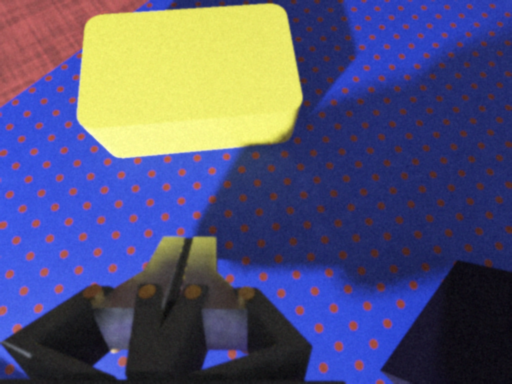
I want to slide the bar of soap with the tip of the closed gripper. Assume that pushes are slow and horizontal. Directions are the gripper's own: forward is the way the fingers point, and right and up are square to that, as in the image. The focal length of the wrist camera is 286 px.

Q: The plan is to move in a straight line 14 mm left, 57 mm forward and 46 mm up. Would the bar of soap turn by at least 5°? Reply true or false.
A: true
